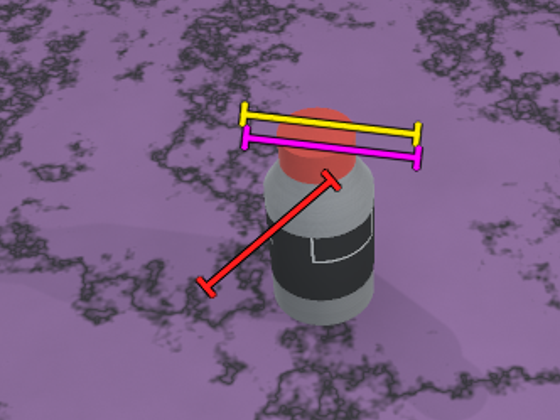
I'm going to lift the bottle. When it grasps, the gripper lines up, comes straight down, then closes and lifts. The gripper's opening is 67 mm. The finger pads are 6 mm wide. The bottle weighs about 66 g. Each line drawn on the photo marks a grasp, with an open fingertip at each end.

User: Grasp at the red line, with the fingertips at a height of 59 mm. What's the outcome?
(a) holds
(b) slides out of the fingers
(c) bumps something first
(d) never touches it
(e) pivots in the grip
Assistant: c
